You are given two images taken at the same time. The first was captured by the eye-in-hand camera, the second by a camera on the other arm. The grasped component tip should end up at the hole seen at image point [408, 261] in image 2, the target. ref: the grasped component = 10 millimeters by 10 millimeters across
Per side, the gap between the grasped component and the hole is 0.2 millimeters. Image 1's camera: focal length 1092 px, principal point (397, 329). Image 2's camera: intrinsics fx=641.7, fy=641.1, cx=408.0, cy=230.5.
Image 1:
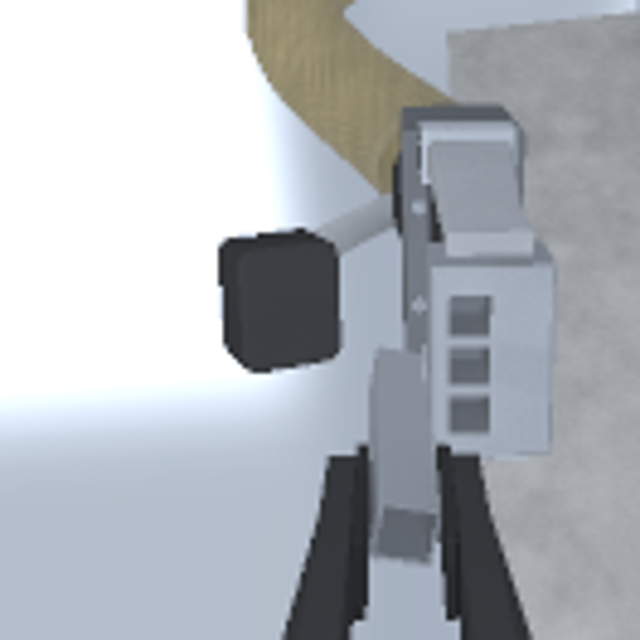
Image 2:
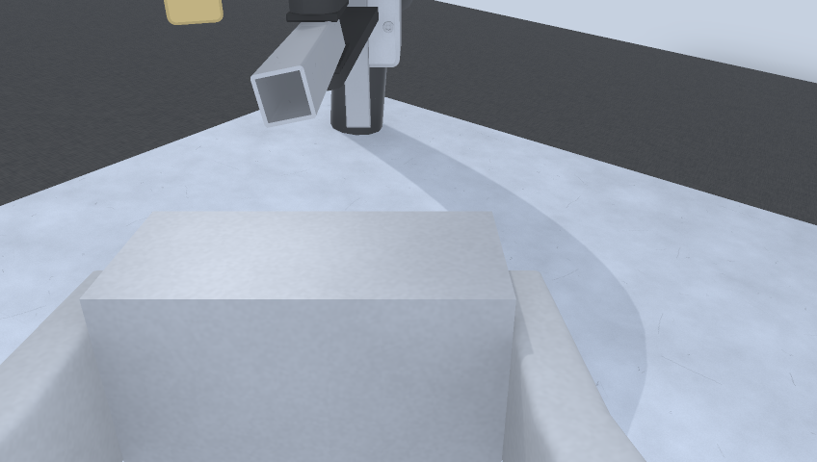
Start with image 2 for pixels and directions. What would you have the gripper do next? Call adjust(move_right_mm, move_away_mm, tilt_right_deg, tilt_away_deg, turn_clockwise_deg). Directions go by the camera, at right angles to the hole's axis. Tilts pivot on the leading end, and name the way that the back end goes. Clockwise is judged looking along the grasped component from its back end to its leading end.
adjust(27.0, 11.1, 1, -1, -11)
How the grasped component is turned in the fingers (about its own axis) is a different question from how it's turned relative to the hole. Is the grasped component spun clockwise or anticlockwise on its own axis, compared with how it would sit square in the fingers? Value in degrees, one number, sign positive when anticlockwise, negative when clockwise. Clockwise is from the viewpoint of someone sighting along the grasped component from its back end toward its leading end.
-11
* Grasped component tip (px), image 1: (395, 371)
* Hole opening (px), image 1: (468, 414)
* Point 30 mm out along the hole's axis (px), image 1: (478, 467)
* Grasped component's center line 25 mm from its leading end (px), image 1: (398, 416)
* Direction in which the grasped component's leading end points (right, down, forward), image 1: [-0.02, -0.31, 0.95]
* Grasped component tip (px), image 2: (283, 97)
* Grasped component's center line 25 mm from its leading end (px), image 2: (302, 68)
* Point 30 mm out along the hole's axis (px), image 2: (408, 186)
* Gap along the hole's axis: 29.6 mm
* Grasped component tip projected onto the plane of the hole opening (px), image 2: (247, 152)
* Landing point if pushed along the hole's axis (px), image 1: (394, 328)
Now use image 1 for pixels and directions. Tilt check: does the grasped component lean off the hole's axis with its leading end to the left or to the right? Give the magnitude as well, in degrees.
1 degree left
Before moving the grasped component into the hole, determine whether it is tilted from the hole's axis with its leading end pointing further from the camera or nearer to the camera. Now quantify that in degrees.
1 degree further
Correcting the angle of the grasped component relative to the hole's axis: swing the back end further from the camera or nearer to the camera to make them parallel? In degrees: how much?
1 degree further
